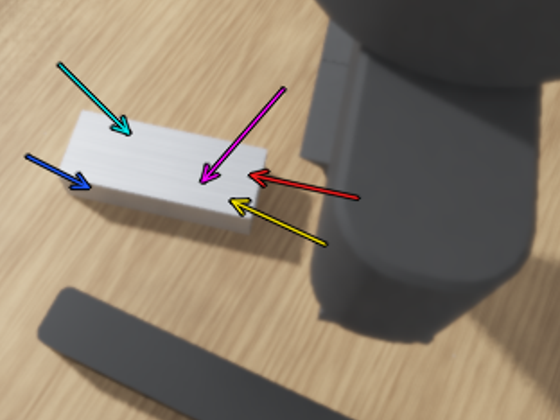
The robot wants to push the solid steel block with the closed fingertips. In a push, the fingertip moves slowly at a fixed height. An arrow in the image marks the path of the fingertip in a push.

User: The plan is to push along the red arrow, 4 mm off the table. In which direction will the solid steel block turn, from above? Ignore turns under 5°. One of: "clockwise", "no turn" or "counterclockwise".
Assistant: no turn
